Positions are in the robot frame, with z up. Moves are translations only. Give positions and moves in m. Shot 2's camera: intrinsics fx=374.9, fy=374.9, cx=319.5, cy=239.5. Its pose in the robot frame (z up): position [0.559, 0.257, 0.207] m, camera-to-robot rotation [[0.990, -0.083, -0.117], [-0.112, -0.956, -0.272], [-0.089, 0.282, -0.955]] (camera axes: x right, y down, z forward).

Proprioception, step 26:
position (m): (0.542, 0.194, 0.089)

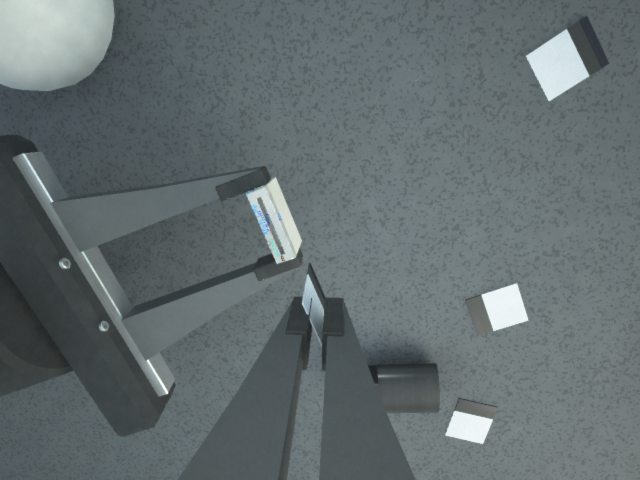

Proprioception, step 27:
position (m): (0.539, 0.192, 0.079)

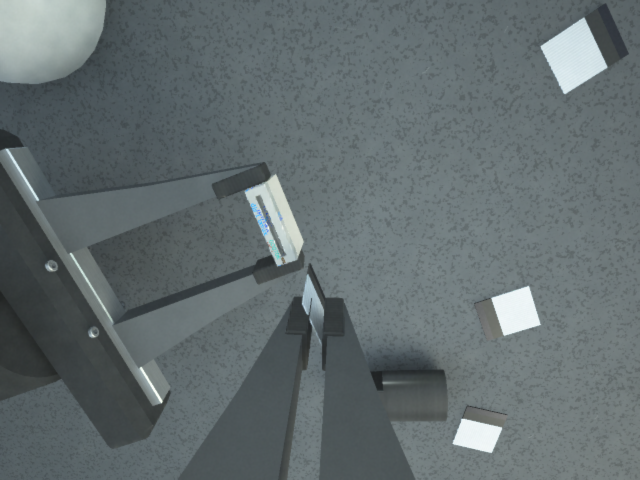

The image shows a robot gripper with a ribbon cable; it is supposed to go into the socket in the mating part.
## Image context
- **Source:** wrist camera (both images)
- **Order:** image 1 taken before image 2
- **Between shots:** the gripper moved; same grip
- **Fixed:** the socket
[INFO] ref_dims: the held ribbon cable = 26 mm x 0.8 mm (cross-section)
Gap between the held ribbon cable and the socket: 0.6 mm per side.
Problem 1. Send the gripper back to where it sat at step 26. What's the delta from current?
(0.003, 0.002, 0.010)
